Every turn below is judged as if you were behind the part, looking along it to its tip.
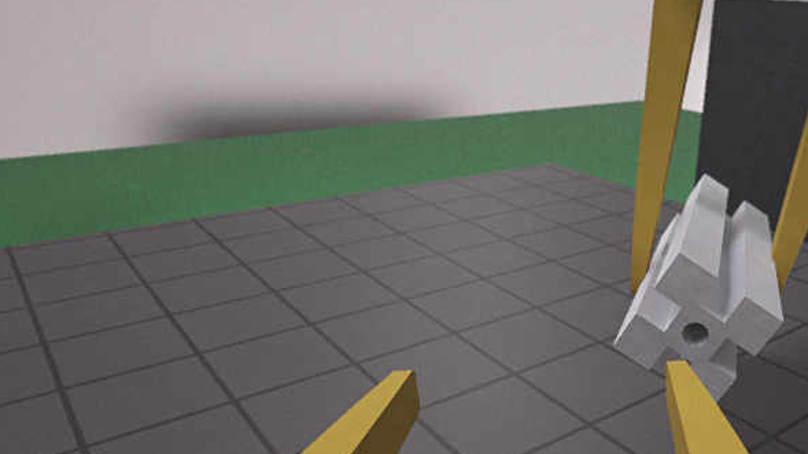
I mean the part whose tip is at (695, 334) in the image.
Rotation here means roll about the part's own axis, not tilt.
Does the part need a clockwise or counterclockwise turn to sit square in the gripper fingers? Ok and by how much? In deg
22.3° clockwise
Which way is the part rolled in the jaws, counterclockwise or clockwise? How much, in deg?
22.3° counterclockwise
